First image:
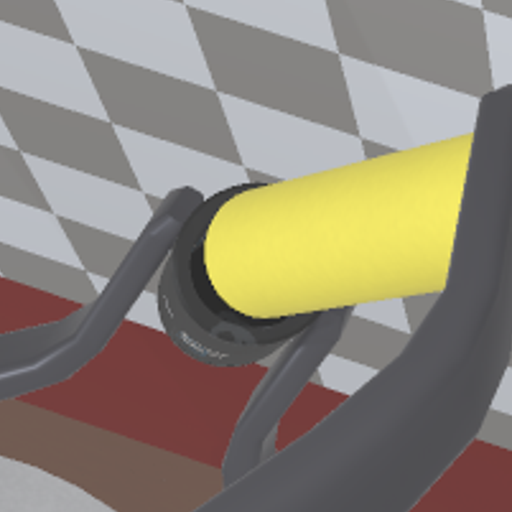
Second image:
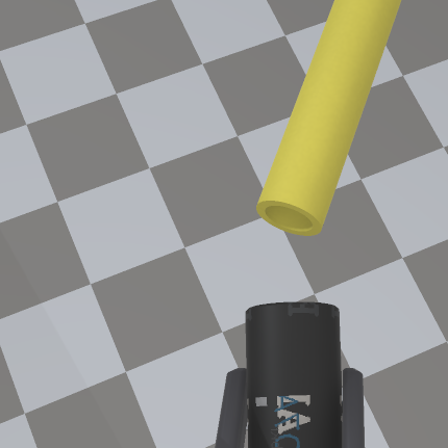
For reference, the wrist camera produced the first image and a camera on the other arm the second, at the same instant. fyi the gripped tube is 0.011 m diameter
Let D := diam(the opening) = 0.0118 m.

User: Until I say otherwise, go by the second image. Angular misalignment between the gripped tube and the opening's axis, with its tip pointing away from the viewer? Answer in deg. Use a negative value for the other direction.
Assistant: -10
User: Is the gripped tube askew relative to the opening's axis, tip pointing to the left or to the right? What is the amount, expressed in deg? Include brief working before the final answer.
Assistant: Tip at (288,218)
30 mm back along its center line: (344,66)
If it were straight, that would be at (283,40)
The difference has a component of 60.8 px to the right
At about 5.98 px/mm, that's 60.8 / 5.98 = 10.2 mm
Its back end leans asin(10.2 / 30) = 20° that way, so its tip points to the left
Final answer: Left, 20°
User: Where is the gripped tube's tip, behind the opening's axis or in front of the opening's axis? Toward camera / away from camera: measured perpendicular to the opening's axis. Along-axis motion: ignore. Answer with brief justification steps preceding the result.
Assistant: Tip at (288,218), opening at (292,308)
Gap along the axis ≈ 14.4 mm
Pushed straight in, it lands at (291,308)
Its miss has a component of 0.9 px toward the viewer
Scale that way ≈ 0.95 px/mm
Offset = 0.9 / 0.95 = 0.9 mm
Final answer: In front
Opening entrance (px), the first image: (257,262)
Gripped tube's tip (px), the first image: (265,252)
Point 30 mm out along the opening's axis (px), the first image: (292,218)
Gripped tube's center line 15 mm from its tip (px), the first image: (355,233)
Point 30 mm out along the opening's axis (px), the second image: (287,127)
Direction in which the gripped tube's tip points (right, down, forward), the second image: [-0.30, 0.91, -0.29]
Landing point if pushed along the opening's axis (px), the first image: (250,271)
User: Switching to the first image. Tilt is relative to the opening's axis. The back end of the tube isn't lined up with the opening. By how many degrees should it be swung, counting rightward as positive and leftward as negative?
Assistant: -22°
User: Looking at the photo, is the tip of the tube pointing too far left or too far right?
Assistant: It's pointing too far left.
